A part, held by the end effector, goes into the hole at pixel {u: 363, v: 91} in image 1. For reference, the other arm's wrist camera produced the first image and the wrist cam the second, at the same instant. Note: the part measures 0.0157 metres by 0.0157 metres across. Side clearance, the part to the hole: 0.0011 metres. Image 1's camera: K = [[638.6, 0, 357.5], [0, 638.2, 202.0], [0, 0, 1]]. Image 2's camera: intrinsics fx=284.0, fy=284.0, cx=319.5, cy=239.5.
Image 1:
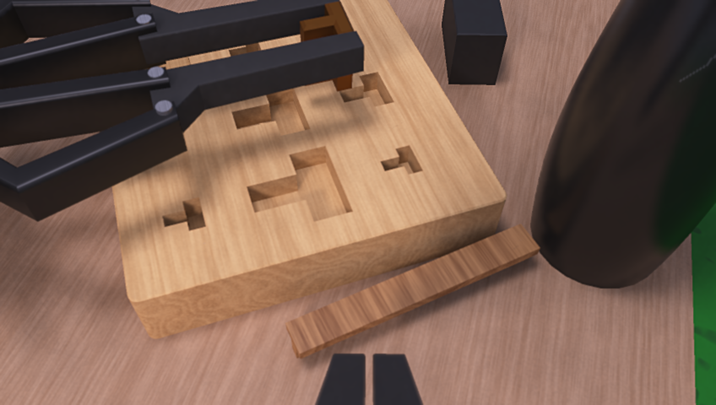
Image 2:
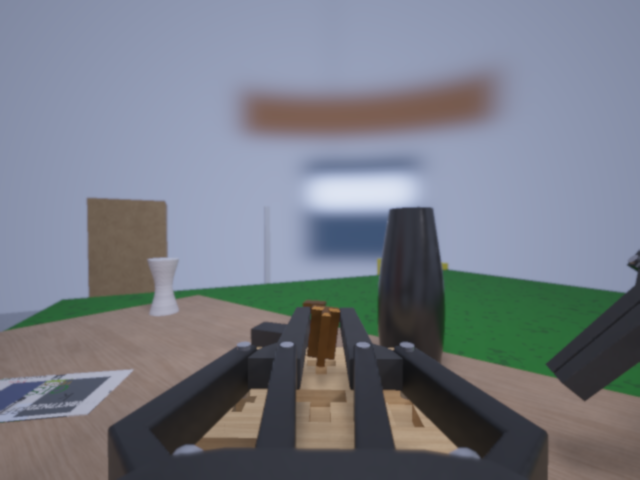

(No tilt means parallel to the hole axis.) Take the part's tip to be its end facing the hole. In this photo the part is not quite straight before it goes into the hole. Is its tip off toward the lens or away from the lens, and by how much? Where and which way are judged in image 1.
Away from the lens, 6.3°
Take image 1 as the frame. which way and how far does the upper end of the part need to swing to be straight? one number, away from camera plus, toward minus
+6.3°
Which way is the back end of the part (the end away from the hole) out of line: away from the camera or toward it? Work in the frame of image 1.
Toward it
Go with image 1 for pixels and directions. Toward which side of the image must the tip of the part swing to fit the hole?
Right
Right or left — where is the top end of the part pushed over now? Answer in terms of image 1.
It is pushed over to the right.
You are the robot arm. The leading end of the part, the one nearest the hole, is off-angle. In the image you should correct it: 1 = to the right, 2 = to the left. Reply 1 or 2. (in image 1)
1
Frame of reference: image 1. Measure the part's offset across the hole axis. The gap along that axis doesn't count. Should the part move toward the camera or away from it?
away
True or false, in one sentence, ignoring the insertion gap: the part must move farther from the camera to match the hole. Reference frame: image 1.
True, it must move farther from the camera.
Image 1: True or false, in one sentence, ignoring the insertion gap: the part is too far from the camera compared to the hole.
False, it is not too far from the camera.
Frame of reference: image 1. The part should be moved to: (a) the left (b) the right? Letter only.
b
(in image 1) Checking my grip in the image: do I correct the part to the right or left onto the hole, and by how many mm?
Right, 14.7 mm
